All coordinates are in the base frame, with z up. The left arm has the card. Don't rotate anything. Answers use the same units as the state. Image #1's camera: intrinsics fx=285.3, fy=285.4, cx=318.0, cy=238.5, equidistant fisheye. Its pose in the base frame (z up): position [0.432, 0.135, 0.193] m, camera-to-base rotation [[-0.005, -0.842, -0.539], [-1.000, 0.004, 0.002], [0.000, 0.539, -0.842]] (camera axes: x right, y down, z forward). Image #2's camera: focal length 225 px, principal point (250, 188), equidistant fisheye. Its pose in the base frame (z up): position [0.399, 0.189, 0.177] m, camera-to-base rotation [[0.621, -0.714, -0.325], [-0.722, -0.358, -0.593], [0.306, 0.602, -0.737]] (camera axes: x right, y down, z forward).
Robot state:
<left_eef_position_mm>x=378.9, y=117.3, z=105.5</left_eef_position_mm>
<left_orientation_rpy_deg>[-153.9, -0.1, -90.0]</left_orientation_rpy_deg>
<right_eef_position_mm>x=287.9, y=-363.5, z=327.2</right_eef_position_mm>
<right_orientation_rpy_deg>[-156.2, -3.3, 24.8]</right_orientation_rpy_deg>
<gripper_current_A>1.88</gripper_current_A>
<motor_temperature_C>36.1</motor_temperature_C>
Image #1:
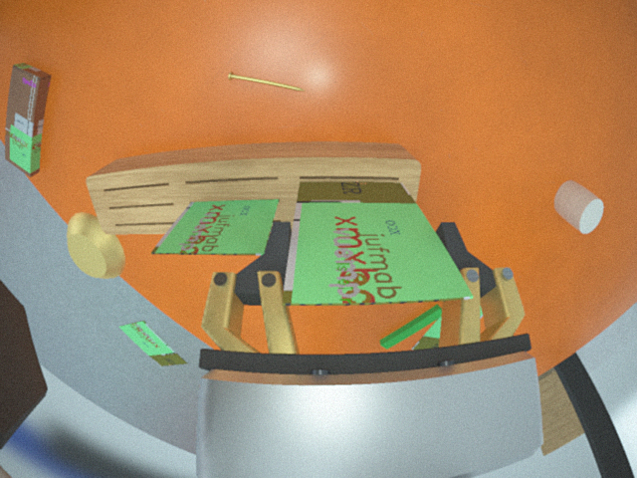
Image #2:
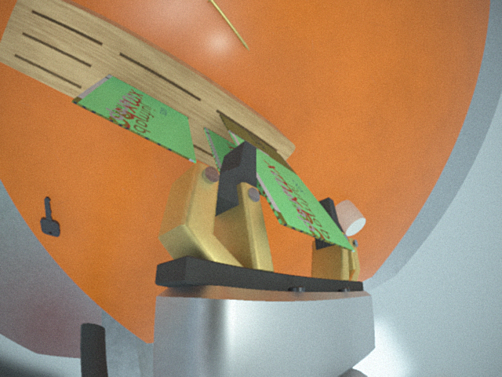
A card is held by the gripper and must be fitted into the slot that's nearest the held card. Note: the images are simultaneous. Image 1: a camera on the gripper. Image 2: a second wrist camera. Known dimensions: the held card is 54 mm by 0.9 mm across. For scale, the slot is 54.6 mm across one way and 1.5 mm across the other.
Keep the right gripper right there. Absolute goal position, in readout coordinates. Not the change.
x=287.9, y=-363.5, z=327.2
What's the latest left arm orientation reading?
[-153.9, -0.1, -90.0]
